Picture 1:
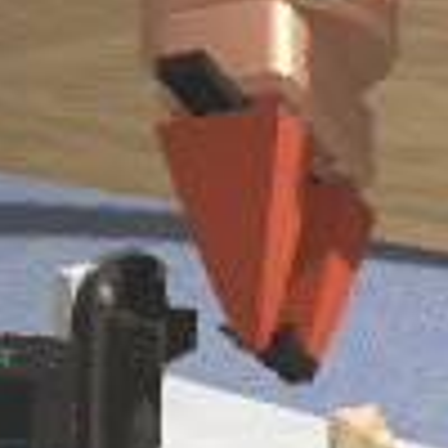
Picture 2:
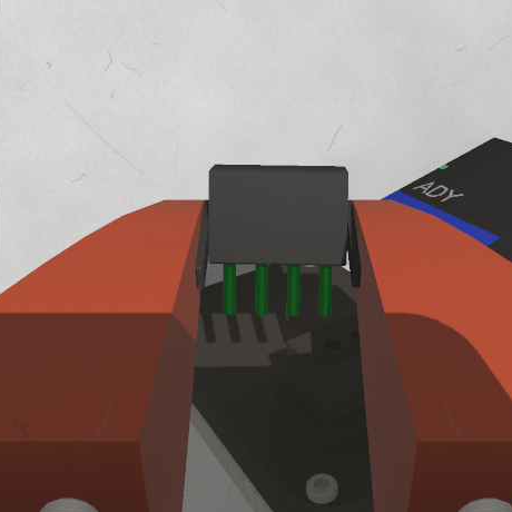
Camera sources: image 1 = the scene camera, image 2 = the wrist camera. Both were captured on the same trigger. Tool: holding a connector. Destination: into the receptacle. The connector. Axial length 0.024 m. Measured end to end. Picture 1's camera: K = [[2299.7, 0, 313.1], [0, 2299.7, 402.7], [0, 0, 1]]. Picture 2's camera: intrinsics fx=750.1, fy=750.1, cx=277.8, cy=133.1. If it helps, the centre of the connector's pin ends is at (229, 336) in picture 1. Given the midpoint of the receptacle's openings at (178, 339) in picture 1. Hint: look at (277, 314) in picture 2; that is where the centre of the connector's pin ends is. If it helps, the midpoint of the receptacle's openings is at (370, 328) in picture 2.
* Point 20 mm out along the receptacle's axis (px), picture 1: (248, 347)
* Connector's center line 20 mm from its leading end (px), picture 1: (291, 357)
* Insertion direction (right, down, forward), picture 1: [-0.94, -0.12, 0.31]
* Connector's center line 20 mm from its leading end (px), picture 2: (278, 189)
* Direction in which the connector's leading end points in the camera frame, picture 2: [-0.01, 1.00, 0.08]
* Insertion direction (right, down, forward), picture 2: [0.08, 0.95, 0.30]
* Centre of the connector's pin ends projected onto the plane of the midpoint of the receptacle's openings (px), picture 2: (281, 358)
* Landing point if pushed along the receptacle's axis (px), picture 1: (201, 332)
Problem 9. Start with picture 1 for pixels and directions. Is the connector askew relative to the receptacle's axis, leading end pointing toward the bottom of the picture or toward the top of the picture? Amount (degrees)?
Up, 11°
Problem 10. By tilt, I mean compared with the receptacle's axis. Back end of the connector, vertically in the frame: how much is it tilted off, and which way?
11°, down
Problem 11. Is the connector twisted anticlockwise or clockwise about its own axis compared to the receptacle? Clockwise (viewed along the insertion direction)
Clockwise
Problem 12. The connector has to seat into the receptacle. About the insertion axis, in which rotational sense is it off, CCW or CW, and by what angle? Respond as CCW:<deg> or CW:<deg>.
CW:30
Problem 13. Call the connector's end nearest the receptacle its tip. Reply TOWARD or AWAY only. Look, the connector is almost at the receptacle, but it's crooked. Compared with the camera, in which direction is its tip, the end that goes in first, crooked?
AWAY
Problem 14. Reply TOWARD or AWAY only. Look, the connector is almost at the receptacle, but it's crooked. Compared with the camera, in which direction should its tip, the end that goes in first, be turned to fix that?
TOWARD
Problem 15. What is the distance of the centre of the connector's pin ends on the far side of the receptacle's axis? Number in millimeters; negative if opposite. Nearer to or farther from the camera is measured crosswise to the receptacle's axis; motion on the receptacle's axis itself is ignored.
16.5
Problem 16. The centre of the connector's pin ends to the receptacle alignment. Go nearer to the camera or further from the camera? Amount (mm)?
Nearer, 16.5 mm
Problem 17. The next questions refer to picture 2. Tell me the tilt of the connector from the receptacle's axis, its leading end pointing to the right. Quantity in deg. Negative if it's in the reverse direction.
-5
